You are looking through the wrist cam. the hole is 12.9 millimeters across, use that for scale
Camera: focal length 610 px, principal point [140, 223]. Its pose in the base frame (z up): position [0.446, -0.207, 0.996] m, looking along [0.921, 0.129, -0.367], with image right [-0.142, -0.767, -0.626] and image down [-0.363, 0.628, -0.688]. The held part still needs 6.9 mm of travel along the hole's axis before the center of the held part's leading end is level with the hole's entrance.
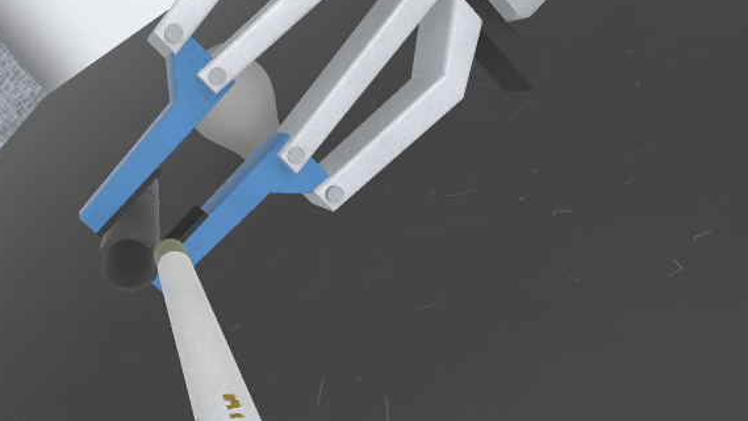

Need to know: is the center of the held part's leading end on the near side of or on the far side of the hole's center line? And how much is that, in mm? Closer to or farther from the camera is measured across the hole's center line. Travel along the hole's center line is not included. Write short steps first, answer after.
Leading end at [169, 252], hole at [128, 263]
Gap along the axis ≈ 6.9 mm
Pushed straight in, it lands at [168, 242]
Its miss has a component of 21.8 px to the near side
Scale that way ≈ 3.81 px/mm
Offset = 21.8 / 3.81 = 5.7 mm
So: near side, 5.7 mm
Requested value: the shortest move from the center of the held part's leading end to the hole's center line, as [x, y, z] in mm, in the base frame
[1.3, 11.1, 1.8]
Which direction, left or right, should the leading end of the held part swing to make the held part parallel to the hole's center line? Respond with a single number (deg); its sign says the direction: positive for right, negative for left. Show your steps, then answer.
Leading end at [169, 252]
50 mm back along its center line: [201, 345]
If it were straight, that would be at [177, 367]
The difference has a component of 23.0 px right
At about 6.46 px/mm, that's 23.0 / 6.46 = 3.6 mm
Its tail end leans asin(3.6 / 50) = 4° that way, so its leading end points left
So: +4
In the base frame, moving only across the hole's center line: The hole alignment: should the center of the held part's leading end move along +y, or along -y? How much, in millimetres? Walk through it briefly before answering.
Move right ≈ -9.7 mm, along [-0.16, -0.75, -0.64]
Move to the far side ≈ 5.7 mm, along [-0.05, 0.65, -0.76]
y: -9.7 × -0.75 + 5.7 × 0.65 = 11.0 mm
So: +y, 11.0 mm
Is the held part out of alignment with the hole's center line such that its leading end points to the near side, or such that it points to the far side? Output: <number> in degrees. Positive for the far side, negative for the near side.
+4
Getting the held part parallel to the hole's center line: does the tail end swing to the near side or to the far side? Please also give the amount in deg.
far side, 4 degrees
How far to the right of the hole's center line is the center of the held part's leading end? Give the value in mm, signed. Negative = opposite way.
+9.7
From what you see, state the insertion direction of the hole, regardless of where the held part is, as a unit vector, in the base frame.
[0.99, -0.09, -0.15]
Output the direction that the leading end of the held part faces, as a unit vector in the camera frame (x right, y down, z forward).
[-0.05, -0.24, 0.97]
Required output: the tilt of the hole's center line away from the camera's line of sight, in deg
22 degrees
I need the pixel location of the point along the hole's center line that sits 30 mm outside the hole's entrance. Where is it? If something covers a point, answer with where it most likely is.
[123, 319]
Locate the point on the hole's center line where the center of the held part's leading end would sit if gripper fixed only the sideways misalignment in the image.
[127, 274]
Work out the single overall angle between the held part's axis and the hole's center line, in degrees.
6 degrees
